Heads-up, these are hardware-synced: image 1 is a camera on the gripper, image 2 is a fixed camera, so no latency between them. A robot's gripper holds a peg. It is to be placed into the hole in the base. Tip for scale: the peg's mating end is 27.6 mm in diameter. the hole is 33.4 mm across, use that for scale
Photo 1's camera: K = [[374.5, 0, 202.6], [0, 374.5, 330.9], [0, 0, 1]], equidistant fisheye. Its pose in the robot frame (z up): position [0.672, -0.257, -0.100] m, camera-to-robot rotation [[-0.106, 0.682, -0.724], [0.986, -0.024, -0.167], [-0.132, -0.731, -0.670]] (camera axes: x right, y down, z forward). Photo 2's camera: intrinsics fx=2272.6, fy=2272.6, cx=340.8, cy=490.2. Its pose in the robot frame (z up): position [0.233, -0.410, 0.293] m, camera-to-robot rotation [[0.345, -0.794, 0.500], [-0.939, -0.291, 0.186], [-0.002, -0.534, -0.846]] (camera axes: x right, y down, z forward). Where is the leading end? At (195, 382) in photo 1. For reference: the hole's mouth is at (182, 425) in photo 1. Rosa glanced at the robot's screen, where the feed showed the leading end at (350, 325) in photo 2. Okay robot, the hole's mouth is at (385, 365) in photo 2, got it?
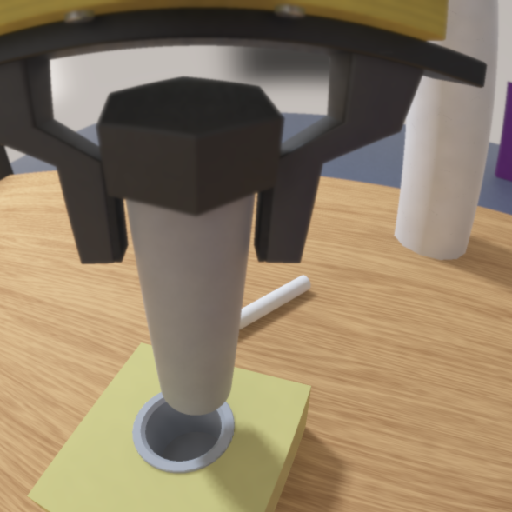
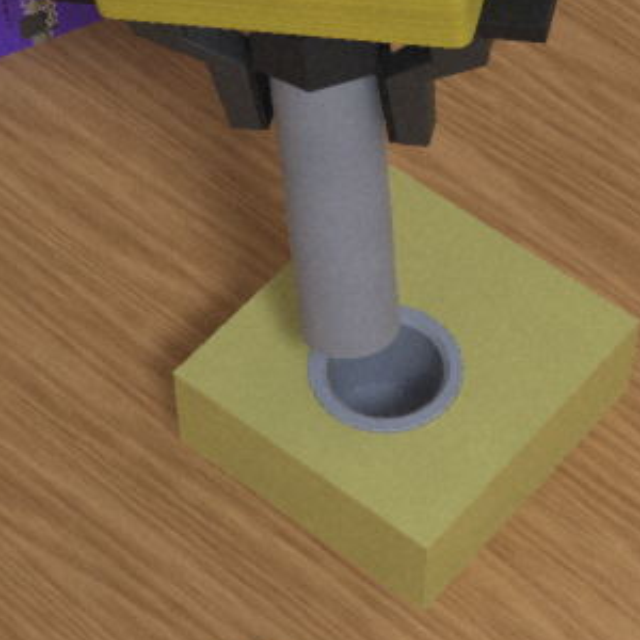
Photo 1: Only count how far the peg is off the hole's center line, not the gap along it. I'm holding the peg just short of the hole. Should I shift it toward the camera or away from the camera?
I should shift it toward the camera.
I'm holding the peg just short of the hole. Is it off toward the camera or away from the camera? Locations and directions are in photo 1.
It's off away from the camera.
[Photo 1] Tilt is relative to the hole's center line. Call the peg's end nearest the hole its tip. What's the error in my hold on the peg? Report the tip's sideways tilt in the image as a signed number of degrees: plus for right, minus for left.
-5°
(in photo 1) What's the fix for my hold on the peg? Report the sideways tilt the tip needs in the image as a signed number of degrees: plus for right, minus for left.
5°
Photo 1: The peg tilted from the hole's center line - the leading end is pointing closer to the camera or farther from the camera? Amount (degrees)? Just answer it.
Farther, 13°
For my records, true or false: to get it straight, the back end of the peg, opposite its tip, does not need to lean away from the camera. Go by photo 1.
False
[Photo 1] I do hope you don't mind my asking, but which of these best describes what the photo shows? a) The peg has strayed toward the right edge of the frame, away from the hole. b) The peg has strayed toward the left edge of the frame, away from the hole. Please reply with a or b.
a
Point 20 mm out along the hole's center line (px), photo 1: (173, 397)
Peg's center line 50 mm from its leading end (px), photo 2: (335, 179)
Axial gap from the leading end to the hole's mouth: 0.022 m
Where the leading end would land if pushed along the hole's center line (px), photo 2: (350, 372)
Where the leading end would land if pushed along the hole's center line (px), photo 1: (203, 414)
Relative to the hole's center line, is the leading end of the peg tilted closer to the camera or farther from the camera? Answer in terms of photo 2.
Closer
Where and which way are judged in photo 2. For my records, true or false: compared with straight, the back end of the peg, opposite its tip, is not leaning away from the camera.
False
